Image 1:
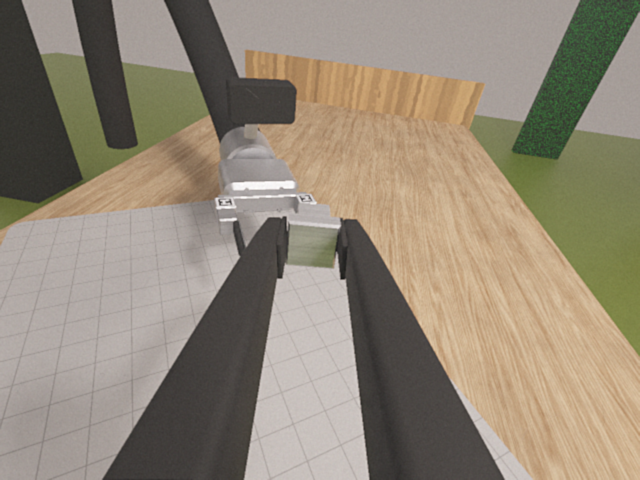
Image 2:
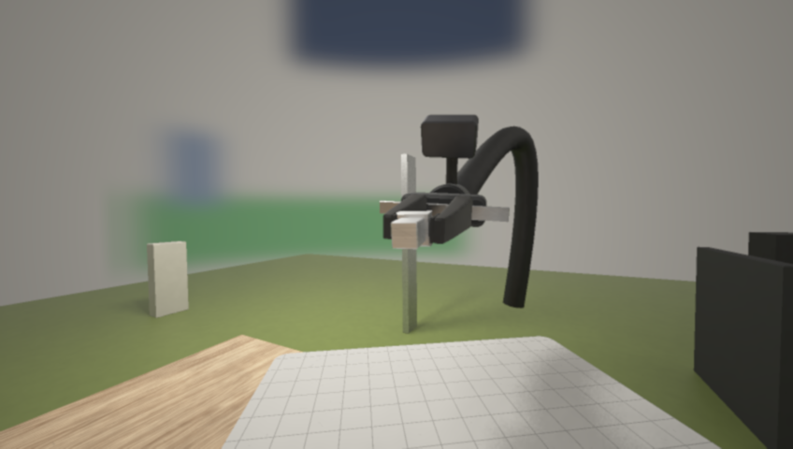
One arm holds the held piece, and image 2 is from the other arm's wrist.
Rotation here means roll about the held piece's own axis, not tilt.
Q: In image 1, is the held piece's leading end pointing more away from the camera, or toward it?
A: Away
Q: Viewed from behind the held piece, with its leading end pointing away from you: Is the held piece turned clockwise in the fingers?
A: Yes
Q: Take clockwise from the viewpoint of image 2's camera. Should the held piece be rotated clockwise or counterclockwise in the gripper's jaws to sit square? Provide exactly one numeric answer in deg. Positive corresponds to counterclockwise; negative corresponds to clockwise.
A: -4.3
